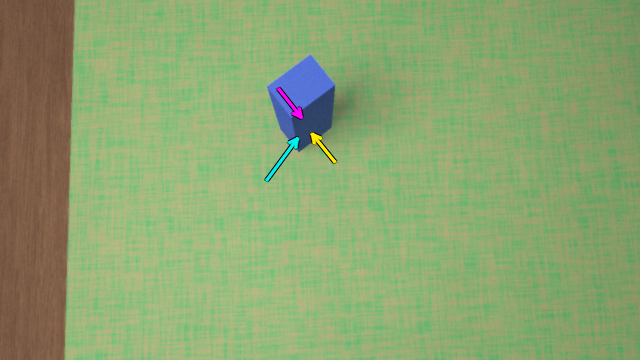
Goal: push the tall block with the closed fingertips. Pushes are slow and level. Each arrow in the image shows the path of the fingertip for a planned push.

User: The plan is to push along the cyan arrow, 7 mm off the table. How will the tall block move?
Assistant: It slides along with almost no turn.
